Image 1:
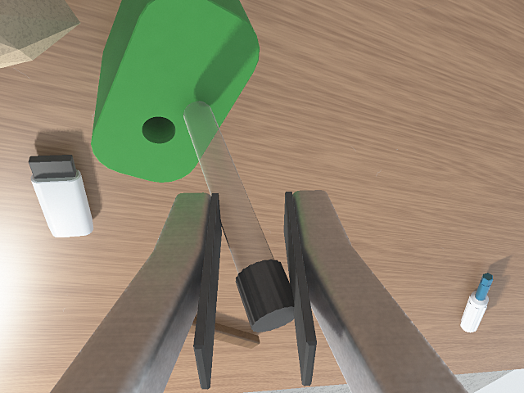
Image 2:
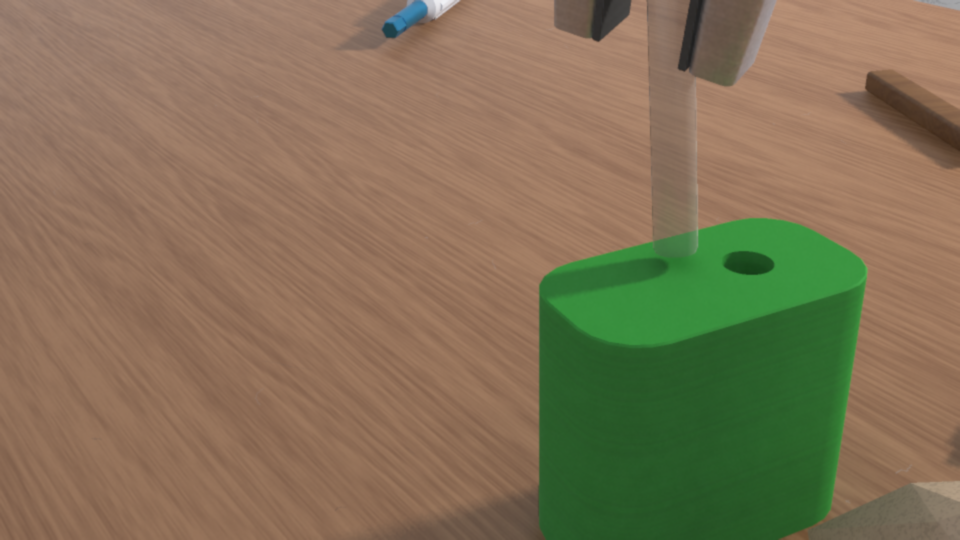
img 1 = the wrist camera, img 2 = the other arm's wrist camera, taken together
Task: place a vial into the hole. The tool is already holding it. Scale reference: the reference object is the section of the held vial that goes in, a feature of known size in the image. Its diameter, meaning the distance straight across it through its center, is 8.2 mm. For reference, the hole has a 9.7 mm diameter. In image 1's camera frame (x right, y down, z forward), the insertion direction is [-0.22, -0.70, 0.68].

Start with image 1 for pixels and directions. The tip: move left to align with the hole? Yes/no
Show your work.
Tip at [197, 111], hole at [158, 130]
Gap along the axis ≈ 2.4 mm
Pushed straight in, it lands at [196, 107]
Its miss has a component of 39.8 px right
Scale that way ≈ 3.47 px/mm
Offset = 39.8 / 3.47 = 11.5 mm
Final answer: Yes

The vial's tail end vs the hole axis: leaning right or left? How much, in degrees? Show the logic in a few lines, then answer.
Tip at [197, 111]
50 mm back along its center line: [253, 258]
If it were straight, that would be at [223, 250]
The difference has a component of 31.1 px right
At about 4.84 px/mm, that's 31.1 / 4.84 = 6.4 mm
Its tail end leans asin(6.4 / 50) = 7° that way, so its tip points left
Final answer: Right, 7 degrees

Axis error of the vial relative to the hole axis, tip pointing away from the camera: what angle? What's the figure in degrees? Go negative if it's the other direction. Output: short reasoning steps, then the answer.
If it were straight, the vial would be seen about 33° from end-on
It's seen about 40° from end-on
Its tail end leans 40 - 33 = 7° away from the camera, so its tip points towards the camera
Final answer: -7

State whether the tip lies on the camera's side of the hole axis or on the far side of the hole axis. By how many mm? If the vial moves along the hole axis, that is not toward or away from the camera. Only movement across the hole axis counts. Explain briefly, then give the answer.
Image 1: tip at [197, 111], hole at [158, 130]
Image 2: tip at [675, 251], hole at [747, 262]
Let g be the gap along the axis, d the offset away from image 1's camera, and s the offset to the right in image 1
s ≈ 11.5 mm
In image 1 it looks -5.0 mm out along the axis: 0.58 g + 0.81 d - 0.07 s = -5.0
In image 2 it looks 0.9 mm out along the axis: 0.89 g + 0.43 d + 0.15 s = 0.9
Solving: g = 2.4 mm, d = -6.9 mm
Final answer: Camera's side, 6.9 mm
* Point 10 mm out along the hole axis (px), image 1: [160, 151]
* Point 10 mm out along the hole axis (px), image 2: [752, 213]
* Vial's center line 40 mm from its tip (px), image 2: [671, 31]
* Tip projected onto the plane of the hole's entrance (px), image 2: [674, 262]
